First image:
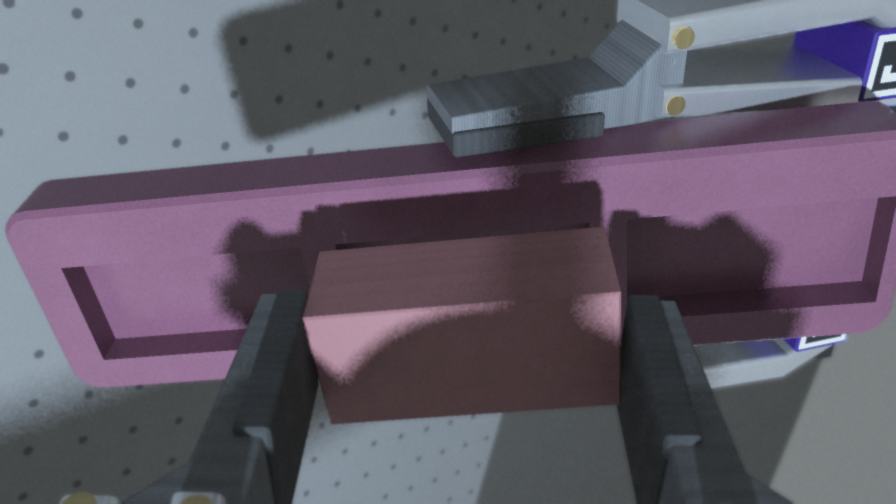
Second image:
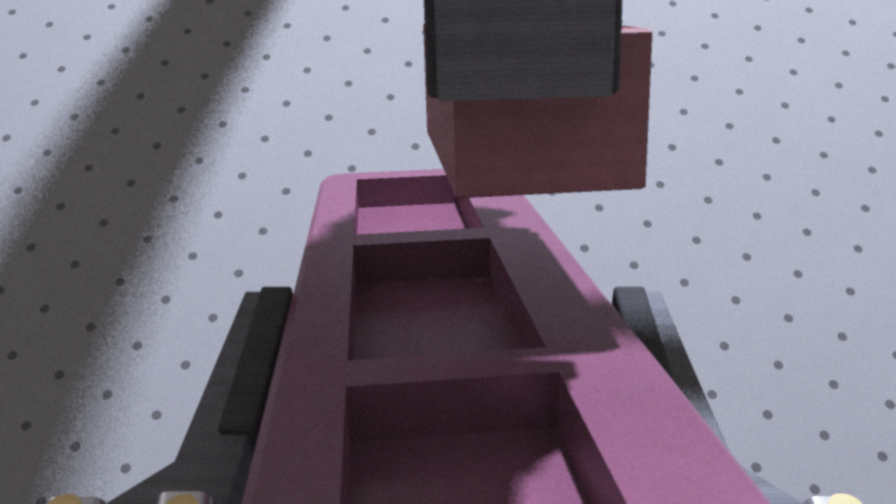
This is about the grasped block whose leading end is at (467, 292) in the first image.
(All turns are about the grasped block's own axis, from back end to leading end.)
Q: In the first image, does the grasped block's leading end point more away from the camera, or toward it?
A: away
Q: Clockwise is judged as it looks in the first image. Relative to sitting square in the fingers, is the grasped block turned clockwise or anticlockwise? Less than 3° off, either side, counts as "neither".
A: anticlockwise
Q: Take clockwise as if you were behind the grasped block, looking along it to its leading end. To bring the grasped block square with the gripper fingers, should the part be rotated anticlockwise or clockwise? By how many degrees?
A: 7° clockwise
